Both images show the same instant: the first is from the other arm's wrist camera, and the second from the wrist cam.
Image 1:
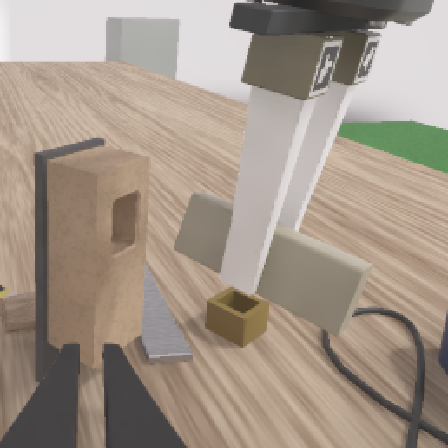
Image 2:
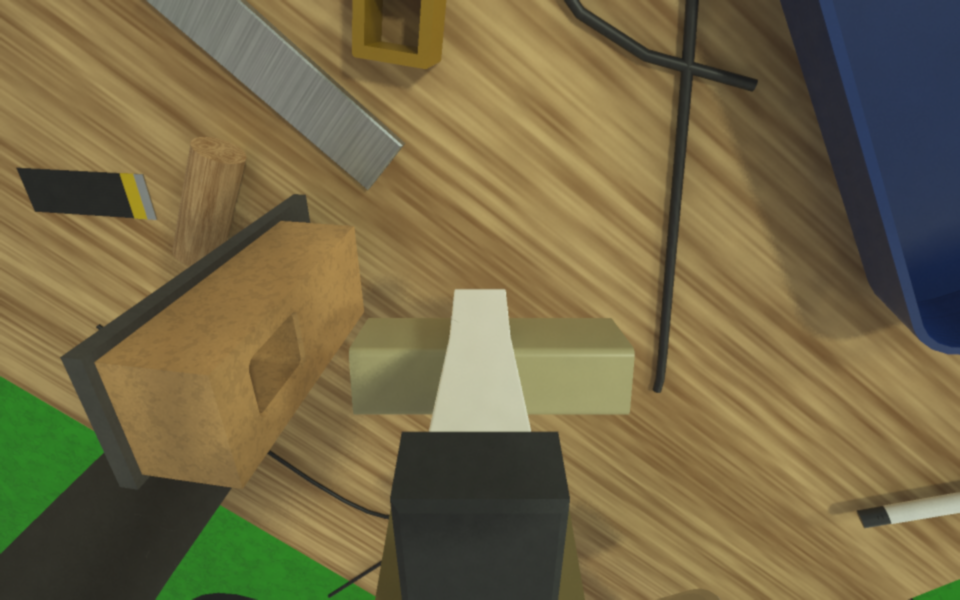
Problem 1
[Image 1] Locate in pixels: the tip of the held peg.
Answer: (191, 220)
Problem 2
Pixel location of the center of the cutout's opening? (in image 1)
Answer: (126, 224)
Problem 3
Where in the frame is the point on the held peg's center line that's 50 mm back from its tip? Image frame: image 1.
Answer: (319, 282)
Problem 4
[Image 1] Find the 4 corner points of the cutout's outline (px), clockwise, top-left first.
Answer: (114, 201), (139, 191), (136, 244), (112, 257)
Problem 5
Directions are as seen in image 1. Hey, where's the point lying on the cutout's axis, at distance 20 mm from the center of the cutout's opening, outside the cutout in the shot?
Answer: (167, 237)
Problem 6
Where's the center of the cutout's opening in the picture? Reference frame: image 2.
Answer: (280, 362)
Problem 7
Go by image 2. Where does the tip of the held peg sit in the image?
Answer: (362, 363)
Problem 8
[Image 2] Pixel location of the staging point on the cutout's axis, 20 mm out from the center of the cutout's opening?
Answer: (352, 370)
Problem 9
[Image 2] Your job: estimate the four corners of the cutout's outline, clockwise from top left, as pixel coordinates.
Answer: (295, 312), (304, 362), (263, 417), (249, 363)
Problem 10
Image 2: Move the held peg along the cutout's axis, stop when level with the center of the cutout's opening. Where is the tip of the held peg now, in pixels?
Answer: (261, 352)
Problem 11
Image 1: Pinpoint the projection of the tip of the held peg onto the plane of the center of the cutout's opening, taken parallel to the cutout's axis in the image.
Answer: (137, 204)
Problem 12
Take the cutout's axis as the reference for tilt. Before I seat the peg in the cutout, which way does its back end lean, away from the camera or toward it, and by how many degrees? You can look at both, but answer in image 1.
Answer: Away from the camera, by 4 degrees.
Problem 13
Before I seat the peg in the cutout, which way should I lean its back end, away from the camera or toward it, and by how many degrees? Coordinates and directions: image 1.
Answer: Toward the camera, by 4 degrees.
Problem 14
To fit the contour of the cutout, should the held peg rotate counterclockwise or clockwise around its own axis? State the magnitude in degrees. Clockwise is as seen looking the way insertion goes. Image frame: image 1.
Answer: counterclockwise, 13 degrees
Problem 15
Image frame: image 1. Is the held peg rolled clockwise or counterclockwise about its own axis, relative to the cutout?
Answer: clockwise
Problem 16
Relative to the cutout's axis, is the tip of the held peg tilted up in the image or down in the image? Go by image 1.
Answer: up
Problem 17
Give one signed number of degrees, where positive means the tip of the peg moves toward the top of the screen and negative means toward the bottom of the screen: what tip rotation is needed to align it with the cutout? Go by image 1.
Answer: -8
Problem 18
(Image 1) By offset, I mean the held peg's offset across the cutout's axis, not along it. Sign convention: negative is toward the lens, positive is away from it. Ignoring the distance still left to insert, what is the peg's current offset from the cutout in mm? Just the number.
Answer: 4.1
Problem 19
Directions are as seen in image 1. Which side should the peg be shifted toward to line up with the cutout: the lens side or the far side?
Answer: the lens side
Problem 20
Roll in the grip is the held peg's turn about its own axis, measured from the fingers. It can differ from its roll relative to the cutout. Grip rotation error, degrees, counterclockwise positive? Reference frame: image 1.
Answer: -13°
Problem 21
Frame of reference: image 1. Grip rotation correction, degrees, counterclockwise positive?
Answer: +13°
